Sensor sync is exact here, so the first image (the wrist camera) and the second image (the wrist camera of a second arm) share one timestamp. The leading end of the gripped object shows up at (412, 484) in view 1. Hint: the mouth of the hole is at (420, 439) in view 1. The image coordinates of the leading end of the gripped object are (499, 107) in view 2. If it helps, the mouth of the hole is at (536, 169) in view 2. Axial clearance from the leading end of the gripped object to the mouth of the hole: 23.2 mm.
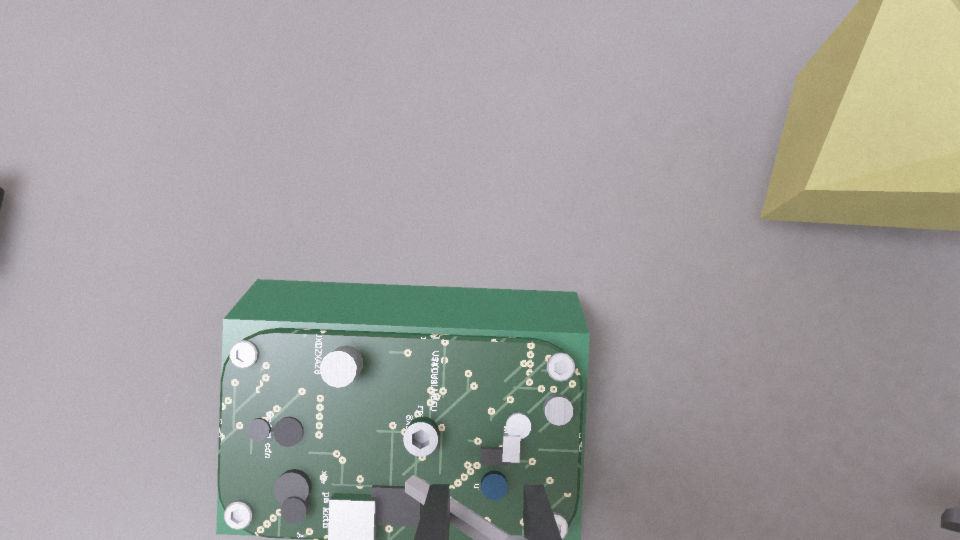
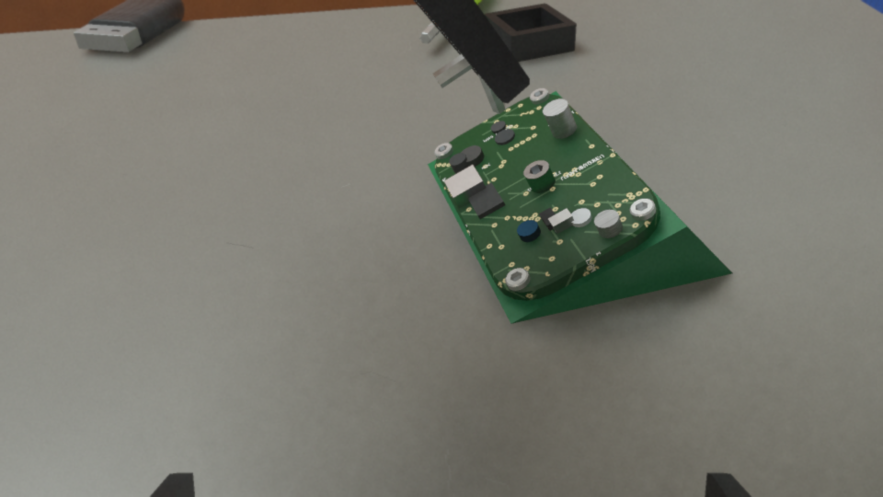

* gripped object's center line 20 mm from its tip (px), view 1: (476, 526)
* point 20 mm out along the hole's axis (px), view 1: (411, 468)
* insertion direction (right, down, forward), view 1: [0.00, -0.02, 1.00]
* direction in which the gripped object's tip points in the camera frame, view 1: [-0.57, -0.08, 0.82]
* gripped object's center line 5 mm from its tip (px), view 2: (496, 99)
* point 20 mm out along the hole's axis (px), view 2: (509, 112)
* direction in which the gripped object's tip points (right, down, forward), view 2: [0.22, 0.20, 0.95]
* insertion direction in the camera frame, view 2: [0.42, 0.66, 0.62]
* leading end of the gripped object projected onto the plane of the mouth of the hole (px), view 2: (530, 173)
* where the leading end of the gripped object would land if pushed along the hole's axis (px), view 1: (422, 448)

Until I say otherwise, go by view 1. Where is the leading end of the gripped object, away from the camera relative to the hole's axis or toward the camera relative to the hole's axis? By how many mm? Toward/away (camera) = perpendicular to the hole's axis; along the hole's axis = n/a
away, 1.8 mm

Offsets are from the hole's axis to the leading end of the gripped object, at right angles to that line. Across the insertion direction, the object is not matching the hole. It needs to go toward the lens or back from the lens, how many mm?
Toward the lens, 1.8 mm.

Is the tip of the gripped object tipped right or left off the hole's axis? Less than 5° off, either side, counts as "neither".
left

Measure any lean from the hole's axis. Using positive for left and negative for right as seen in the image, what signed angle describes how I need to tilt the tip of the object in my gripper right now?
-34°

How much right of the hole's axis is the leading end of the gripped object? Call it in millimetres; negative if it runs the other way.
1.0

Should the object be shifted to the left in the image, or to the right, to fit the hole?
It should be shifted to the left.

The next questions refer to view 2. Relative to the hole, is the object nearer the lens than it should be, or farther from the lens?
Nearer

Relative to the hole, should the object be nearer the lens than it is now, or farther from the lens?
Farther
